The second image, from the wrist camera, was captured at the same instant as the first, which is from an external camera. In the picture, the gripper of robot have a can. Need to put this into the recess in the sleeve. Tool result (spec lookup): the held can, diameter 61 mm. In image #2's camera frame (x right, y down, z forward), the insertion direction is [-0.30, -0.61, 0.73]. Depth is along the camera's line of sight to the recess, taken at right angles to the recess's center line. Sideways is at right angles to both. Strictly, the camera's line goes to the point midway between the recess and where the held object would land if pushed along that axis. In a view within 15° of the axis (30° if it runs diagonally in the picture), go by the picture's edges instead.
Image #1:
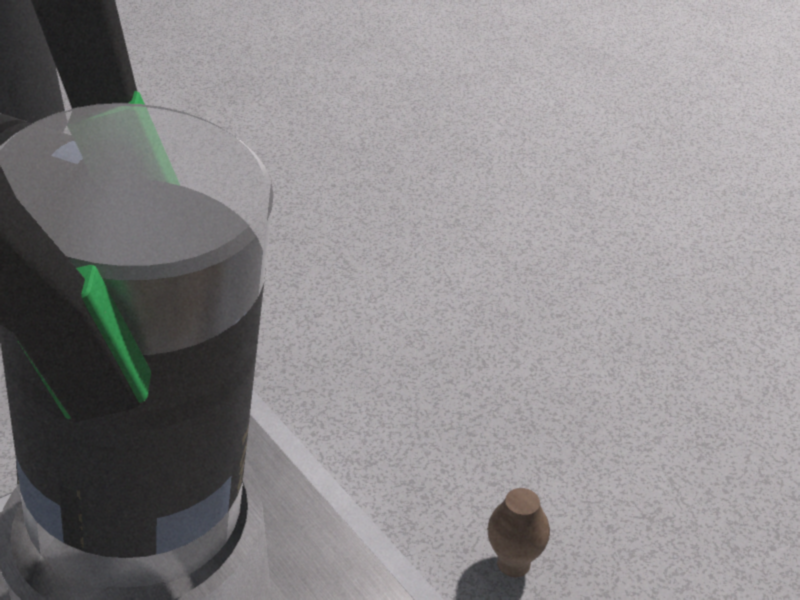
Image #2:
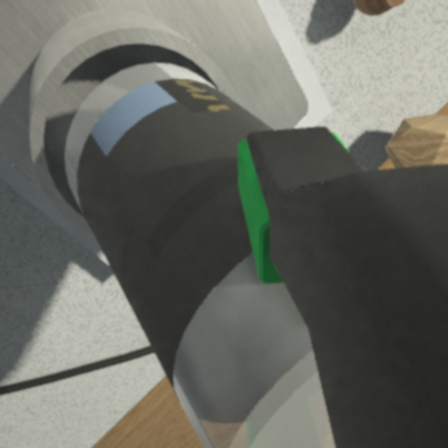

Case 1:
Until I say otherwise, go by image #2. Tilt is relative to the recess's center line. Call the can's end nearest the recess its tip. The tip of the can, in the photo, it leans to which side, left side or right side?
left

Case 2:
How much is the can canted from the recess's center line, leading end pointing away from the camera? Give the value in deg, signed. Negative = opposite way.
-7

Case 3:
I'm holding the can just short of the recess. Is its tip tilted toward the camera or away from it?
Toward the camera.

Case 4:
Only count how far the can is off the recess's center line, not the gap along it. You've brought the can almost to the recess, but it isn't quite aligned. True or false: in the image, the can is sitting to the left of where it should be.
False

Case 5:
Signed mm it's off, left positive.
-1.7 mm
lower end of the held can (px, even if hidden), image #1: (134, 500)
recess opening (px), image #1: (131, 514)
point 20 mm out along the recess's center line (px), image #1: (121, 468)
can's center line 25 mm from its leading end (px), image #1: (134, 446)
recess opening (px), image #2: (143, 151)
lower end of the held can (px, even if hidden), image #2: (152, 156)
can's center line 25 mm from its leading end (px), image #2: (179, 189)
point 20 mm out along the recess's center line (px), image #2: (155, 172)
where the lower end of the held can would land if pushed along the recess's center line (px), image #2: (148, 150)
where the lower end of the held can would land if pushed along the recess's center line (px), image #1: (137, 514)

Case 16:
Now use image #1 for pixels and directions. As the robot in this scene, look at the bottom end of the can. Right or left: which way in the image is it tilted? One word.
left

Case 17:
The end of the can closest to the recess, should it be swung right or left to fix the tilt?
It should be swung right.
